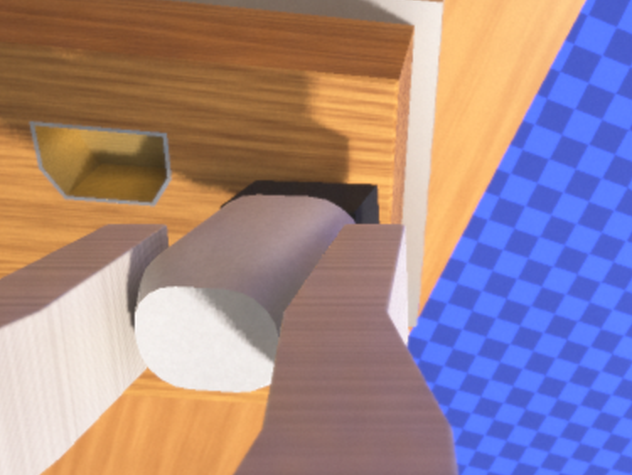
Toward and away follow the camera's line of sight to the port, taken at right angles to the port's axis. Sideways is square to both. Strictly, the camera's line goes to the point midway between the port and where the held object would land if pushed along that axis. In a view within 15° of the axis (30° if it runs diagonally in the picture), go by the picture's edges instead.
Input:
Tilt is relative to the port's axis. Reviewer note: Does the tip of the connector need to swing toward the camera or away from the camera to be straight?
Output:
The tip needs to swing 3° toward the camera.
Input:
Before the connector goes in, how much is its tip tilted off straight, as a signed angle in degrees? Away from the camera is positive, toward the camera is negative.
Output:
+3°
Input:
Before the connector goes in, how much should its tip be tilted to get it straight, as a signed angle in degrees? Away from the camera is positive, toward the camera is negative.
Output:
-3°
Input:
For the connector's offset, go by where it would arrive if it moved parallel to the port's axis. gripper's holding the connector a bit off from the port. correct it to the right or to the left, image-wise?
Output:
to the left
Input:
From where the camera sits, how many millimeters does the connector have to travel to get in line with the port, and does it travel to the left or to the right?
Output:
35.9 mm, to the left
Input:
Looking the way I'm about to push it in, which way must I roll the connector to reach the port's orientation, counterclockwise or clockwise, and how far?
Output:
Clockwise, 7°.
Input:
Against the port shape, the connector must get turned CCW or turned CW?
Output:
CW
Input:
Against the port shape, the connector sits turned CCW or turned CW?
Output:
CCW
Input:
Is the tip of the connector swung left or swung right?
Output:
It's swung right.
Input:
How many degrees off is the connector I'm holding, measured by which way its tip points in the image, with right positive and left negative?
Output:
12°
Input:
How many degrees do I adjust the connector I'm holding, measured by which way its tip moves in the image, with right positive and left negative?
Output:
-12°
